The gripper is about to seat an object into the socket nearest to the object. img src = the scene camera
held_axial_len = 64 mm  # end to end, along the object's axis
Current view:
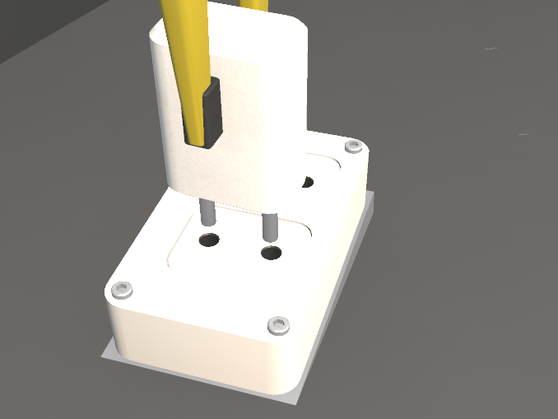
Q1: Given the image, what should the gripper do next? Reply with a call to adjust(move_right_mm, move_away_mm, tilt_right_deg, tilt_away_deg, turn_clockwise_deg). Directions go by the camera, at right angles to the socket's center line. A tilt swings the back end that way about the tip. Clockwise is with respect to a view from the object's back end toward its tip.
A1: adjust(0.0, 0.0, 0, 0, -4)

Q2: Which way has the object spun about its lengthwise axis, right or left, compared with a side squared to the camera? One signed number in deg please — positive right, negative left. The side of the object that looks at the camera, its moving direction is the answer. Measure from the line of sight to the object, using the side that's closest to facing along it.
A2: -25.1
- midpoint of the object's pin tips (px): (239,230)
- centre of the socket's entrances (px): (239,246)
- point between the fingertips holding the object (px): (229,105)
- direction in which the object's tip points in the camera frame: [0.01, 0.73, 0.68]
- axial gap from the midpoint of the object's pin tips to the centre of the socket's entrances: 5.9 mm
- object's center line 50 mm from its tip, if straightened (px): (231,78)
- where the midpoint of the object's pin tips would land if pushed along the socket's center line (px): (240,246)
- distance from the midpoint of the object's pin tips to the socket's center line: 0.0 mm
